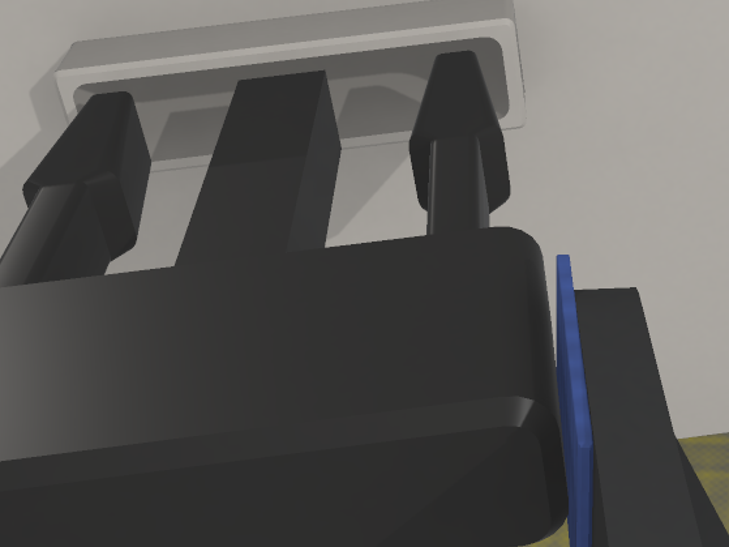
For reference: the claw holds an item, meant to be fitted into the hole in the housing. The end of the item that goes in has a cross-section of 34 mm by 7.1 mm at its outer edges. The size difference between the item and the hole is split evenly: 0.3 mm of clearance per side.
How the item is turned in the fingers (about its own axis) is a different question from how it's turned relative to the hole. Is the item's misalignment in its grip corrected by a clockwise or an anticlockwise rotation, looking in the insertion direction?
Clockwise
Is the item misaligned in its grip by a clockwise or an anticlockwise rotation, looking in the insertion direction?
Anticlockwise
